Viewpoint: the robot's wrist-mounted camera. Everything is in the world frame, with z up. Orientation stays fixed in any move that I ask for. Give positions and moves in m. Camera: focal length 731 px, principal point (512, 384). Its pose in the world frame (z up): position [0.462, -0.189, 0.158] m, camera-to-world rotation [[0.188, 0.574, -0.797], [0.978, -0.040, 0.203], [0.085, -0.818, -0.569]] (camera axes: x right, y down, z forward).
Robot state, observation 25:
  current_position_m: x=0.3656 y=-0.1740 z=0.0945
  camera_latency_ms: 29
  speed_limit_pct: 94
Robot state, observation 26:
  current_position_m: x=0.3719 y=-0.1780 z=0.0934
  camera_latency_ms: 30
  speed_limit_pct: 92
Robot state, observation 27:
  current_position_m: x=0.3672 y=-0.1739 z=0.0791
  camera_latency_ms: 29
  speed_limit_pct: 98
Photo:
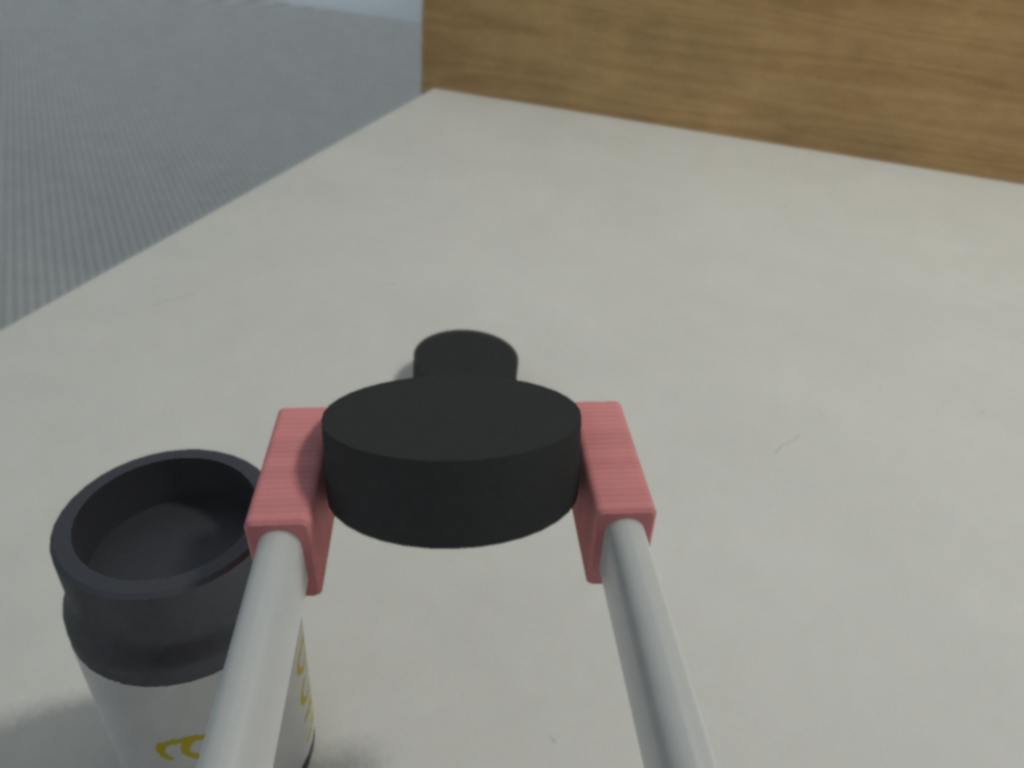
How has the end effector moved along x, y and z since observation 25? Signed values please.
x=0.0016 y=0.0001 z=-0.0154
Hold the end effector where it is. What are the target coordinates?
x=0.3672 y=-0.1739 z=0.0791
